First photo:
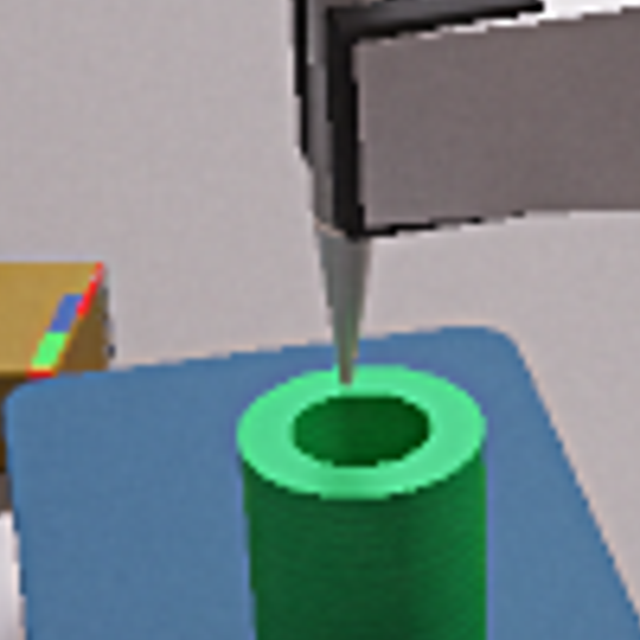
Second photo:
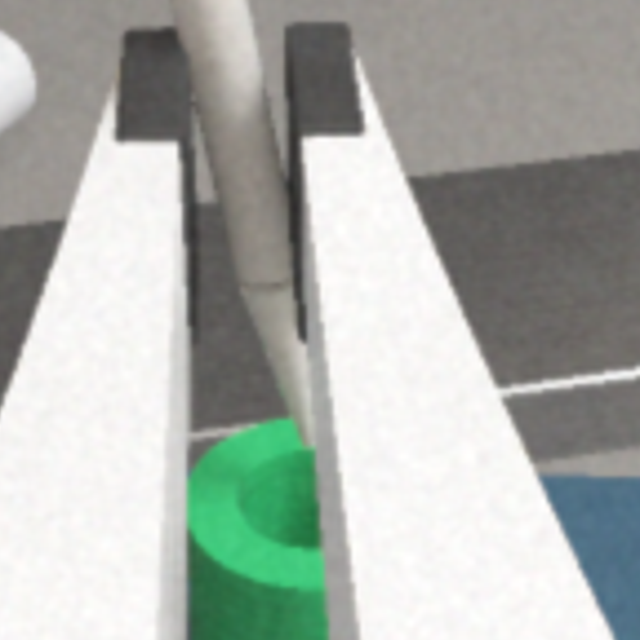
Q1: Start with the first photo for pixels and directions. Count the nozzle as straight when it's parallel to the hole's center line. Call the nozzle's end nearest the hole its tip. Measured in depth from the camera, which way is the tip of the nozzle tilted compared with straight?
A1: Away from the camera
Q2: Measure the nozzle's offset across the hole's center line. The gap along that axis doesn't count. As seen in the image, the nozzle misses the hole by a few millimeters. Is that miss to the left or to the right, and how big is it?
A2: To the left, 1.0 mm
